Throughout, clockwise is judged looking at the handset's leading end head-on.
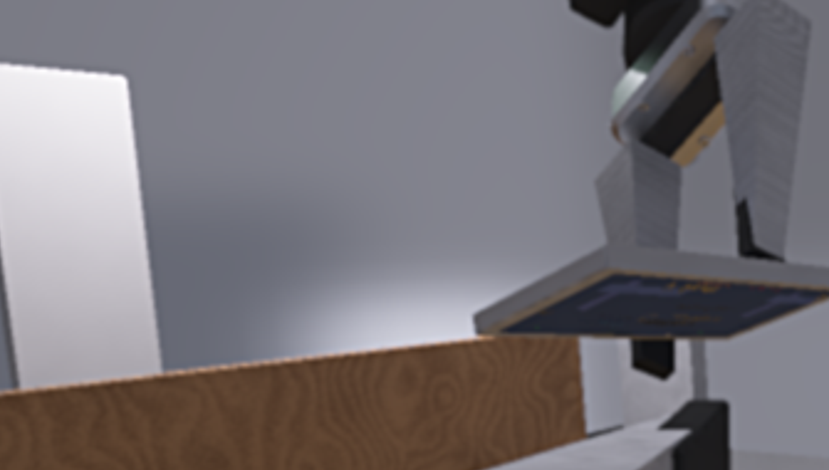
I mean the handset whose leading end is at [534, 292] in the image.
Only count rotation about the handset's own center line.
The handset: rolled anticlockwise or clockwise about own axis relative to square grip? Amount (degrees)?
clockwise, 18 degrees
